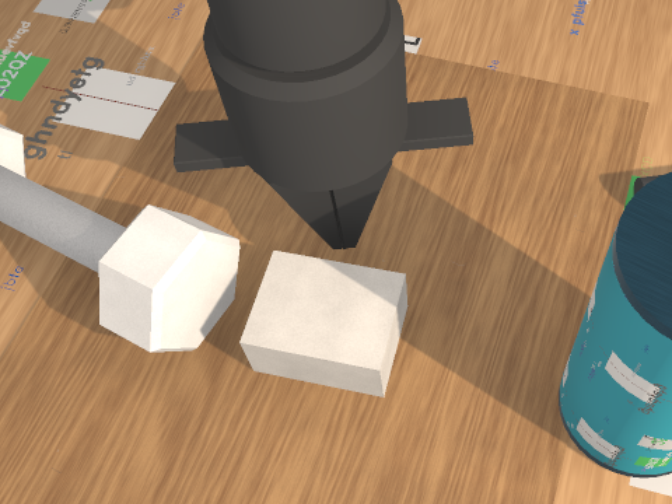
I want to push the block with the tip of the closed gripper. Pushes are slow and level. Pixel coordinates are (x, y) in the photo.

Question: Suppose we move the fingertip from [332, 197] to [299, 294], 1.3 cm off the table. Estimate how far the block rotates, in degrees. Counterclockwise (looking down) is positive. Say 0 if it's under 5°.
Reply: 21
